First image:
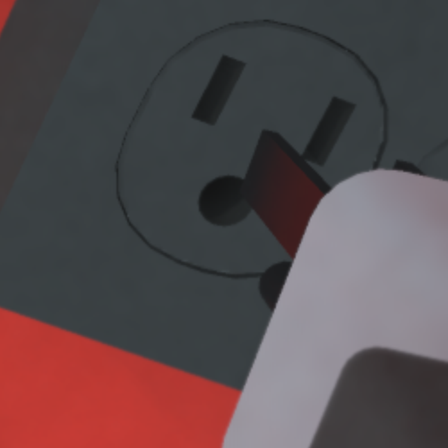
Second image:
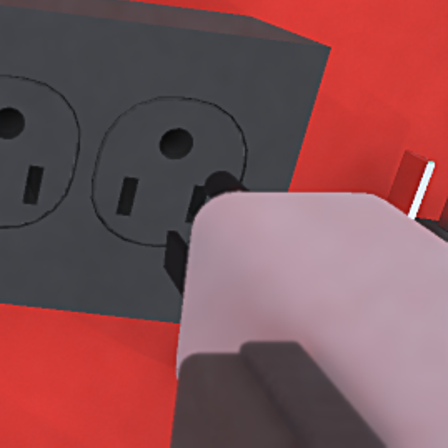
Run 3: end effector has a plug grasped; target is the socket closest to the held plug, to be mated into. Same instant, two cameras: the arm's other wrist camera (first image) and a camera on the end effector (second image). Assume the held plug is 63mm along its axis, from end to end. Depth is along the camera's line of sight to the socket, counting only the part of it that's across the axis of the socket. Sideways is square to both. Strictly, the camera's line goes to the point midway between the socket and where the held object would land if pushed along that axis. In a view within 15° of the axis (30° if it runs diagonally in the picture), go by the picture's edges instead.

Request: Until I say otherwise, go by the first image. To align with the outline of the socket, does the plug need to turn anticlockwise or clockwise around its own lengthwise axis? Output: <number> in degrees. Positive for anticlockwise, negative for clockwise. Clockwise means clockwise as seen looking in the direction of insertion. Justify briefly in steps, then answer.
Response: Across its leading end, its midline runs from (273, 302) to (335, 144)
Matched to the socket, that would run from (263, 299) to (346, 148)
So it's rolled about 7° anticlockwise
Answer: -7
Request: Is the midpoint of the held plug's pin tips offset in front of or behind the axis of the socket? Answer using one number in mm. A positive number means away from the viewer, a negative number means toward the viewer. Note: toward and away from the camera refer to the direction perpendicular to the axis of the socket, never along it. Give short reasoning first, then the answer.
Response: The first image: leading end at (303, 225), socket at (251, 153)
The second image: leading end at (214, 218), socket at (168, 174)
Let g be the gap along the axis, d the offset away from the first image's camera, and s the offset to the right in the first image
s ≈ -0.6 mm
In the first image it looks 7.5 mm out along the axis: 0.55 g + 0.83 d = 7.5
In the second image it looks 9.0 mm out along the axis: 0.54 g - 0.82 d + 0.18 s = 9.0
Solving: g = 15.2 mm, d = -1.1 mm
Answer: -1.1
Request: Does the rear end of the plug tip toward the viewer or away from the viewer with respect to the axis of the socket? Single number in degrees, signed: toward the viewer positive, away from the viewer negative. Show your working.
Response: If it were straight, the plug would be seen about 37° from end-on
It's seen about 38° from end-on
Its rear end leans 38 - 37 = 1° away from the viewer, so its leading end points toward the viewer
Answer: -1
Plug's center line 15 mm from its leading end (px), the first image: (390, 326)
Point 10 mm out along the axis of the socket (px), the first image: (291, 201)
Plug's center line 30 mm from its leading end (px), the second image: (335, 357)
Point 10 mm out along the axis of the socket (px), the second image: (192, 201)
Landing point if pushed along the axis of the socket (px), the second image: (175, 175)
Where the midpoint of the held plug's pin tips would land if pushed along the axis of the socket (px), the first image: (241, 149)
